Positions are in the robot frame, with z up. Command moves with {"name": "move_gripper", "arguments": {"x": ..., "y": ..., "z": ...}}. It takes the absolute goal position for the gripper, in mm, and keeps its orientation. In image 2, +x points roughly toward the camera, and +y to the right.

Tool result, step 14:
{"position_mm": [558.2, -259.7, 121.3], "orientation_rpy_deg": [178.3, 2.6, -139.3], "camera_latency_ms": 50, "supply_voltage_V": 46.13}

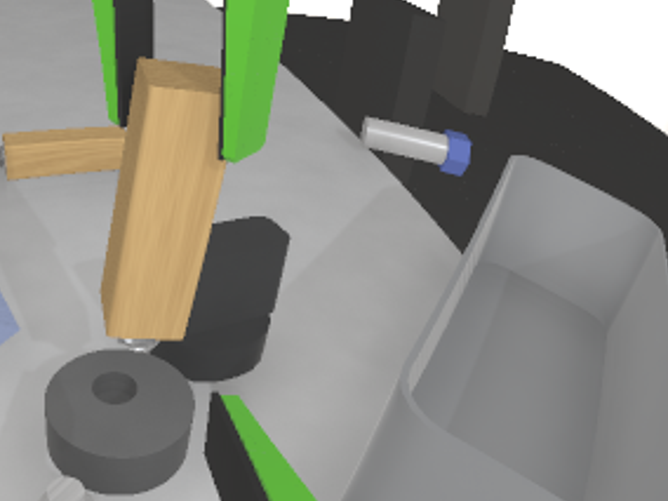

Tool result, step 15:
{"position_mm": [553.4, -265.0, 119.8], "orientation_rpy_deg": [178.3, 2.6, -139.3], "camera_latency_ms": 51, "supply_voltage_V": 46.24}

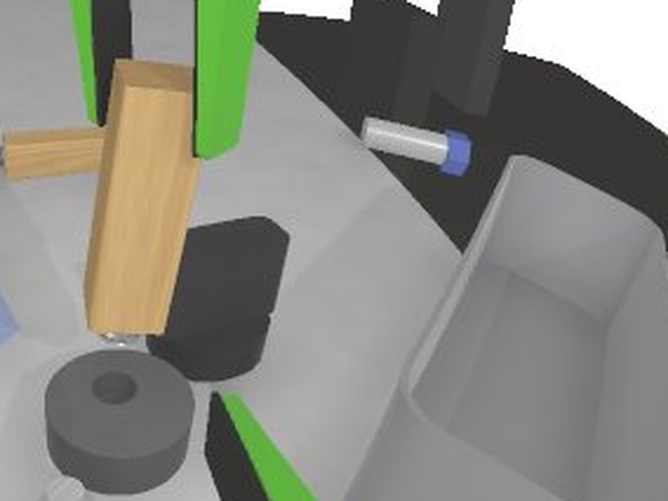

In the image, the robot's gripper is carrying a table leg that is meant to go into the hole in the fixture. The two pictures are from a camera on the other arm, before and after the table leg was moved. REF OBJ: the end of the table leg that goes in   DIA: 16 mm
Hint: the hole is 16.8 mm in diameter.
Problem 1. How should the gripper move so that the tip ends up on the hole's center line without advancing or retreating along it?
{"name": "move_gripper", "arguments": {"x": 553.3, "y": -265.3, "z": 119.8}}
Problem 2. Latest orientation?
[178.3, 2.6, -139.3]
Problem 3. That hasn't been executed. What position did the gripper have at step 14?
[558.2, -259.7, 121.3]
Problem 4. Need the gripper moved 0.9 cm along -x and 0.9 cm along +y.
{"name": "move_gripper", "arguments": {"x": 544.4, "y": -256.0, "z": 119.8}}
